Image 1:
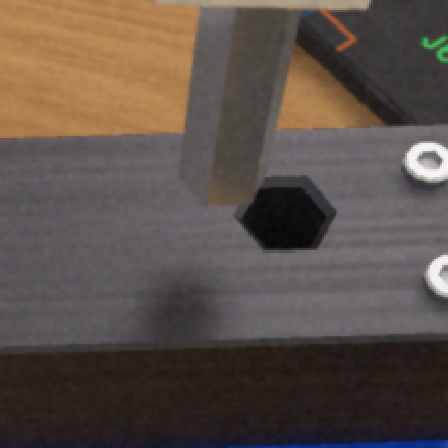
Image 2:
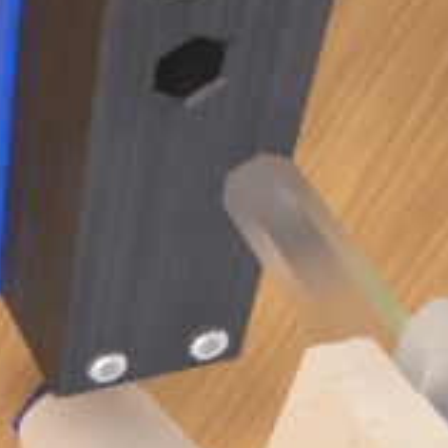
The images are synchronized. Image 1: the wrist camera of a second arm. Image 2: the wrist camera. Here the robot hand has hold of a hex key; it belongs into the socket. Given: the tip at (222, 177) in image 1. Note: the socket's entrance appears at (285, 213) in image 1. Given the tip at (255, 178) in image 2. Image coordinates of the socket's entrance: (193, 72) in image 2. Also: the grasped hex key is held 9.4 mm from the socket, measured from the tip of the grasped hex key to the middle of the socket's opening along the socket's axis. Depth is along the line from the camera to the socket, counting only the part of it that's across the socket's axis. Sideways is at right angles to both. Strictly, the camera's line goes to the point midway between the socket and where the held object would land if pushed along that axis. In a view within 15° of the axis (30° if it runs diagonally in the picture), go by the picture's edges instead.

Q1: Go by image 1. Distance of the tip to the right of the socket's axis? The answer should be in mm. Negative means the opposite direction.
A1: -6.0

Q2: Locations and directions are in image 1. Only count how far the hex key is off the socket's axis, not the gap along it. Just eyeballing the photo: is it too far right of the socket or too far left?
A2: It's too far left.

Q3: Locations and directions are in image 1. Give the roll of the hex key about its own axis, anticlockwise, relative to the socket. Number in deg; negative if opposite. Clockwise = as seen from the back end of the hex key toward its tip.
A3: +2

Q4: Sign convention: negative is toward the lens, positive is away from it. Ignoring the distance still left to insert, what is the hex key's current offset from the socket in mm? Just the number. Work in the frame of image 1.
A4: -4.8

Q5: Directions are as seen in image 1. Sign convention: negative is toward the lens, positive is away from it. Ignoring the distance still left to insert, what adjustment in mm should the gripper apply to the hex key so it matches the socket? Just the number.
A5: 4.8

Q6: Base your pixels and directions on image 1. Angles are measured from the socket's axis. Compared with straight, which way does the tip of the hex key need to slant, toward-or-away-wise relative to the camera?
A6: Away from the camera

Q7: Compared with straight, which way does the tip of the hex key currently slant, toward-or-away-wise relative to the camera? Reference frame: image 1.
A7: Toward the camera
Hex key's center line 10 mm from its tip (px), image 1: (236, 91)
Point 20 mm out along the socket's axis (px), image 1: (327, 56)
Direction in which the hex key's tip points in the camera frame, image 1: [0.02, 0.44, 0.90]
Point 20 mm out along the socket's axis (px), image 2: (294, 198)
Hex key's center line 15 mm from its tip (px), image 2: (327, 282)
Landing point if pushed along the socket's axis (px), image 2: (211, 122)
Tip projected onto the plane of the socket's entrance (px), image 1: (210, 243)
